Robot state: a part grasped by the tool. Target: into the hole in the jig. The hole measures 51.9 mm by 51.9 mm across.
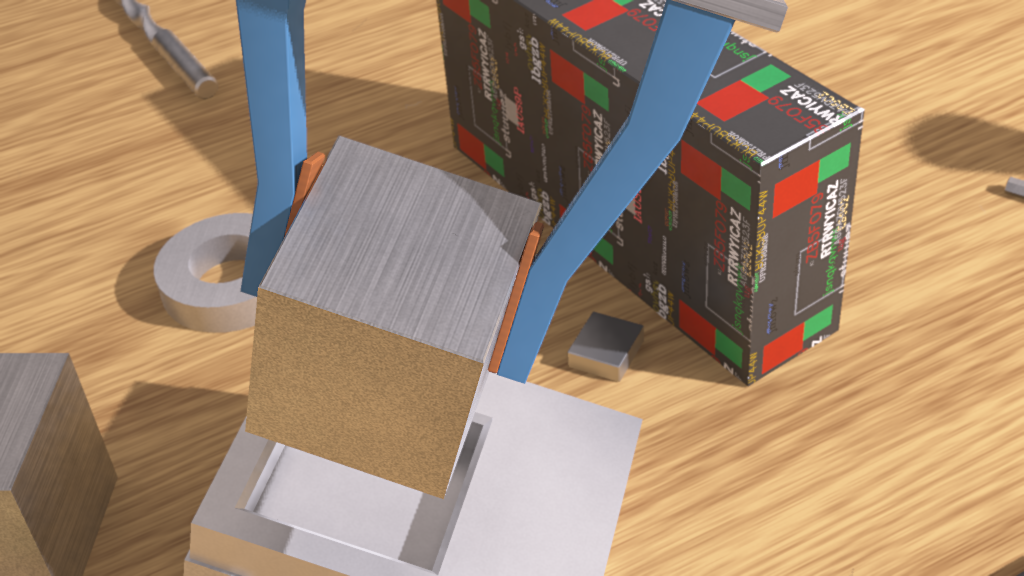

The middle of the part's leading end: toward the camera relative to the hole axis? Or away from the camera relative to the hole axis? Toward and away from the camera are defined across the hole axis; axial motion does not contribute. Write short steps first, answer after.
Leading end at (377, 387), hole at (370, 460)
Gap along the axis ≈ 43.1 mm
Pushed straight in, it lands at (358, 488)
Its miss has a component of 29.5 px toward the camera
Scale that way ≈ 3.01 px/mm
Offset = 29.5 / 3.01 = 9.8 mm
=> toward
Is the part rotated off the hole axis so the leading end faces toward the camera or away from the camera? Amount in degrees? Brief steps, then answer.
If it were straight, the part would be seen about 40° from end-on
It's seen about 36° from end-on
Its back end leans 40 - 36 = 4° toward the camera, so its leading end points away from the camera
=> away, 4 degrees
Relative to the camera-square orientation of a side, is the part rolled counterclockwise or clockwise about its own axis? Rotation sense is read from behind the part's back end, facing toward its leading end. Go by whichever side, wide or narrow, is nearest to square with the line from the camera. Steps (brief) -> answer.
Across its leading end, its midline runs from (283, 355) to (472, 419)
Square to the camera, that would run from (278, 367) to (475, 406)
So it's rolled about 9° clockwise
=> clockwise
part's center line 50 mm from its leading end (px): (404, 256)
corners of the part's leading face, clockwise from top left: (317, 284), (498, 345), (443, 500), (244, 432)
